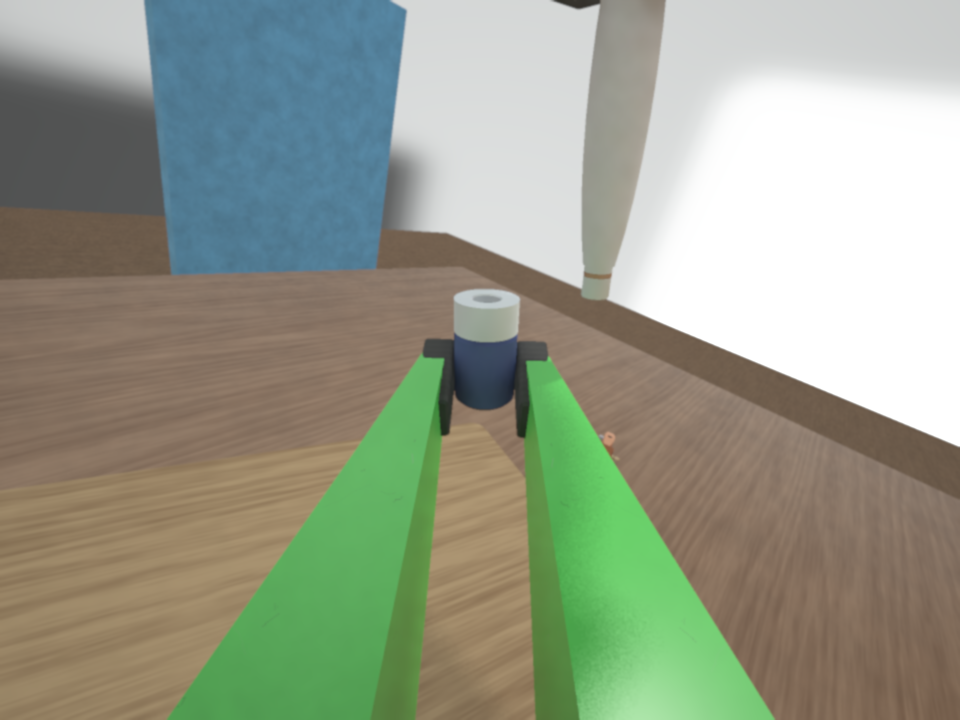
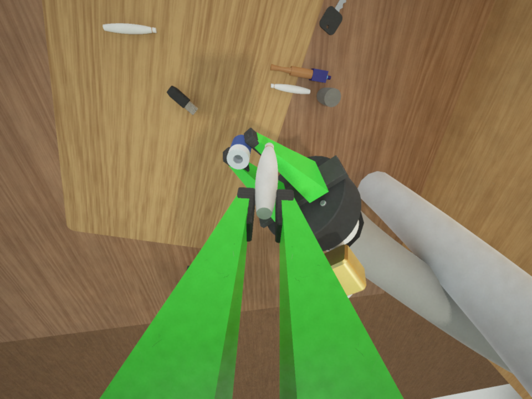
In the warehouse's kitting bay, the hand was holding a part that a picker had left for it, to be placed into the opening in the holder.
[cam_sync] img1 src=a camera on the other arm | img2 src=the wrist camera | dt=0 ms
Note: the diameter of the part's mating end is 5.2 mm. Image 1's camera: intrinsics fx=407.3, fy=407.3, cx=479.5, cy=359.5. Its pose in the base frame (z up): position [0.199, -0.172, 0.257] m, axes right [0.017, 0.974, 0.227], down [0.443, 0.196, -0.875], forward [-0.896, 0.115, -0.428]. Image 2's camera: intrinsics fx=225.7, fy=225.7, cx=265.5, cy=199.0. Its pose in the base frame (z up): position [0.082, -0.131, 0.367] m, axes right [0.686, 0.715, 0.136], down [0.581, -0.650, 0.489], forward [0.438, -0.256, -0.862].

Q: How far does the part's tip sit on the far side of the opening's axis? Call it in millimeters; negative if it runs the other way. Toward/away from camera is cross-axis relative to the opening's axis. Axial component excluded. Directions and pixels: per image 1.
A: -3
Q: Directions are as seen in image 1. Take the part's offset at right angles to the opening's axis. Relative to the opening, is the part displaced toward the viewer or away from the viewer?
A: Toward the viewer
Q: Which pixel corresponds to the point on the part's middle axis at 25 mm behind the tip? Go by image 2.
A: [267, 167]
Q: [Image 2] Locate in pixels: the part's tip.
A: [269, 146]
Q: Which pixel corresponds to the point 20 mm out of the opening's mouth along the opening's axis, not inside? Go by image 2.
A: [233, 176]
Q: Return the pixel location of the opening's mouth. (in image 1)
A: [486, 298]
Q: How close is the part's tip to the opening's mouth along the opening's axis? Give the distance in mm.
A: 3 mm
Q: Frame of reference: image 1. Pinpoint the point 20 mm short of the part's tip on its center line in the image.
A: [609, 184]
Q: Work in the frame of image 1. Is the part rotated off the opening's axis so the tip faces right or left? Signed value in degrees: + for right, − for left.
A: 0.8
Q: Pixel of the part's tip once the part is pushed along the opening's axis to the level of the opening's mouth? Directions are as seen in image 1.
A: [592, 308]
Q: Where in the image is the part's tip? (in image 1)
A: [594, 296]
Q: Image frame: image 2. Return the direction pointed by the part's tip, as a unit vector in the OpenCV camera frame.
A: [0.04, -0.60, 0.80]
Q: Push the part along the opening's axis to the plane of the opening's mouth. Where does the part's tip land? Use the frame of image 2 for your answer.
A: [269, 144]
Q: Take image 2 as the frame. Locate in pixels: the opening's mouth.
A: [237, 159]
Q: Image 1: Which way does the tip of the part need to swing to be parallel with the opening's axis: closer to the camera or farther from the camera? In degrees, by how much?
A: 0.6° farther
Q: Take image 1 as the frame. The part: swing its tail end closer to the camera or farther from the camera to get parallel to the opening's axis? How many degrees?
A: 0.6° closer
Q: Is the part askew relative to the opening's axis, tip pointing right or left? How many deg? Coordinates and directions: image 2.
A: 1.0° right
